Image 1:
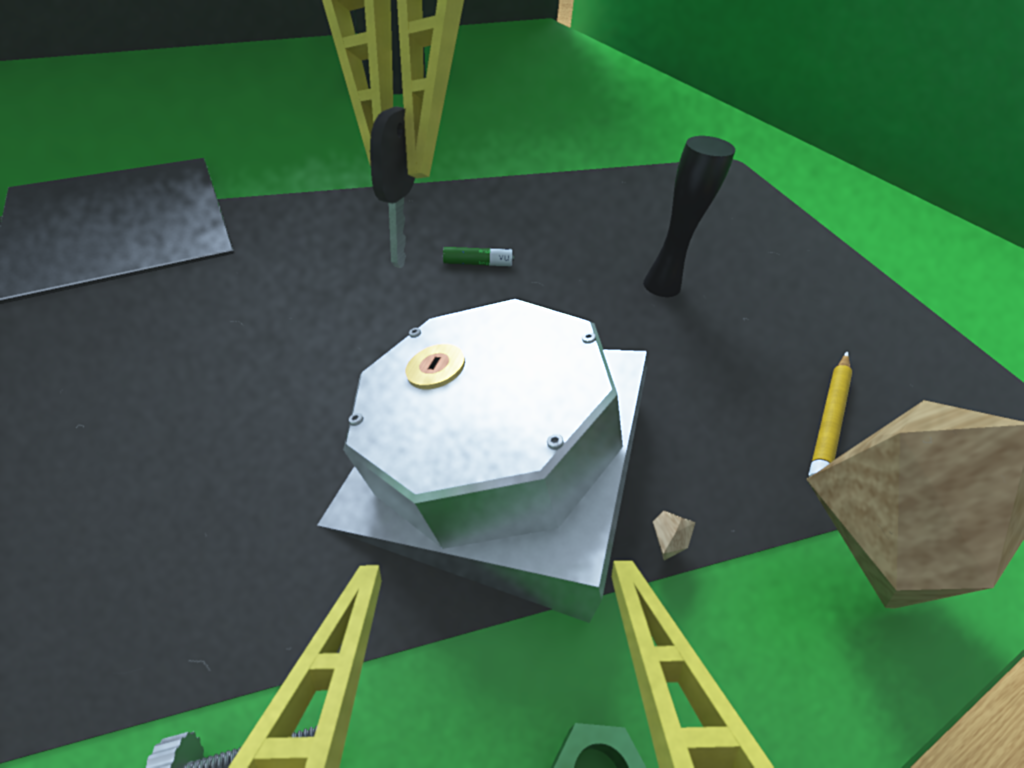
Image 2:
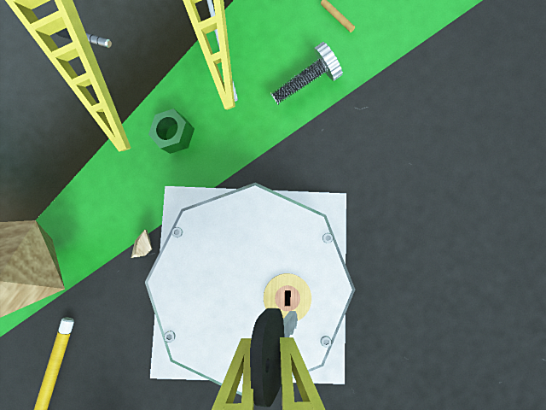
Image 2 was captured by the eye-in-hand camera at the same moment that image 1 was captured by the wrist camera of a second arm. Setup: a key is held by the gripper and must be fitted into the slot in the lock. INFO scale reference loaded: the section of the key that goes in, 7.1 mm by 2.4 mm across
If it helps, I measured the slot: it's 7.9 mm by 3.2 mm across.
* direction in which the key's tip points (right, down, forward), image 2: [0.26, -0.01, 0.96]
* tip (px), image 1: (399, 266)
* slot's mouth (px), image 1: (434, 363)
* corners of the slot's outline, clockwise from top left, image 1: (434, 356), (441, 357), (433, 369), (426, 369)

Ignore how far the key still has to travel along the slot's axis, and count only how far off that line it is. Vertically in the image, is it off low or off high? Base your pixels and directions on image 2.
Low

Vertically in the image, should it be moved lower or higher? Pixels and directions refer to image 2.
Higher
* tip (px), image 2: (294, 317)
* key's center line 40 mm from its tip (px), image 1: (395, 145)
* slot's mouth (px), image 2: (287, 298)
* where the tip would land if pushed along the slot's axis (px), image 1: (437, 358)
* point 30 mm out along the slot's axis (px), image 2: (292, 305)
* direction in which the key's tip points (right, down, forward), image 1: [-0.10, 0.76, 0.64]

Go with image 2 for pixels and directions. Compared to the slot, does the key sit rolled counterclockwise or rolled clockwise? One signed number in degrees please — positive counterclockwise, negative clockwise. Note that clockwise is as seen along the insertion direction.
3
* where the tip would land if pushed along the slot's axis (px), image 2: (287, 304)
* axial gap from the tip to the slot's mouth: 43.6 mm

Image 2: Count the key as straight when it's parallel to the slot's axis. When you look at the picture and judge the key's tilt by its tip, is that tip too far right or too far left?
The tip is too far right.

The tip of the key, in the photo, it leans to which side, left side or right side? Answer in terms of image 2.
right

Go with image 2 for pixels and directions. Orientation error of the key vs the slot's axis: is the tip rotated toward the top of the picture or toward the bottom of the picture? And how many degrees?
up, 8 degrees
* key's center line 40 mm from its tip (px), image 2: (266, 358)
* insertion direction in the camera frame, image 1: [0.22, 0.71, 0.66]
